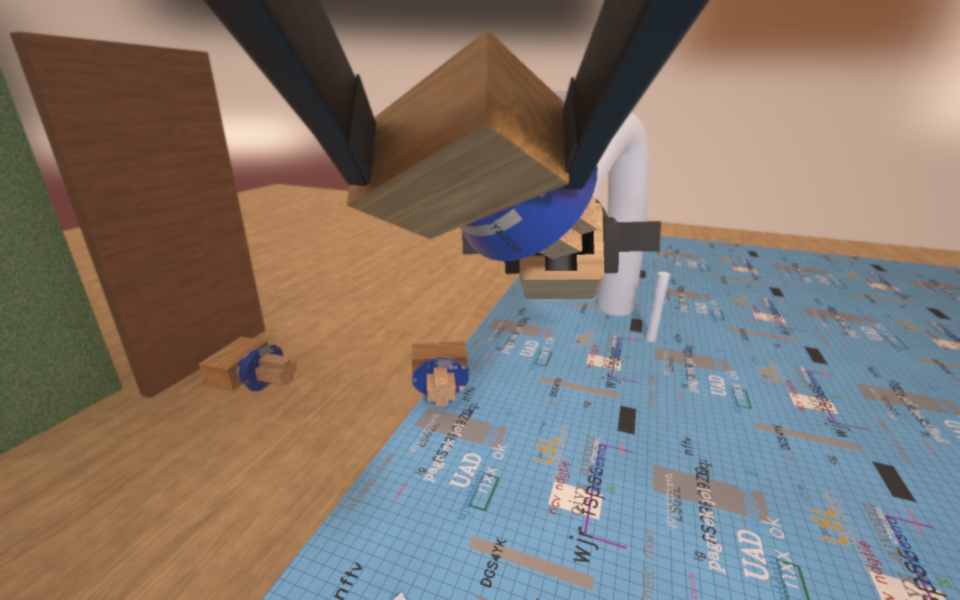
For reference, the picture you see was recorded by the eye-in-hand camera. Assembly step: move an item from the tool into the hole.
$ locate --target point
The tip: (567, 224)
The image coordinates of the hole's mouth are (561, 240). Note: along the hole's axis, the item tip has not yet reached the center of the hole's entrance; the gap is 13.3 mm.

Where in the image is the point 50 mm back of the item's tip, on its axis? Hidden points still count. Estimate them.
(481, 172)
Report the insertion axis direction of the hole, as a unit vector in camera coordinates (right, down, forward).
[0.15, 0.28, 0.95]
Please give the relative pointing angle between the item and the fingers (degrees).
43 degrees
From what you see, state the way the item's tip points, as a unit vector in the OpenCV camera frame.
[0.69, 0.21, 0.70]
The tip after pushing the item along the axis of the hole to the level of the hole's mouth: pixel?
(566, 238)
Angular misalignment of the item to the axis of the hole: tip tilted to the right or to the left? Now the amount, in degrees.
Right, 34 degrees
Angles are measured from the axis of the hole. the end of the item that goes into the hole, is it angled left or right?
right
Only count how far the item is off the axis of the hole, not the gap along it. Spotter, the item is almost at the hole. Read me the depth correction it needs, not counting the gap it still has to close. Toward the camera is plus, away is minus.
+1.1 mm
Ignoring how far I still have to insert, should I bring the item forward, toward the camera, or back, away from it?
I should bring it forward.
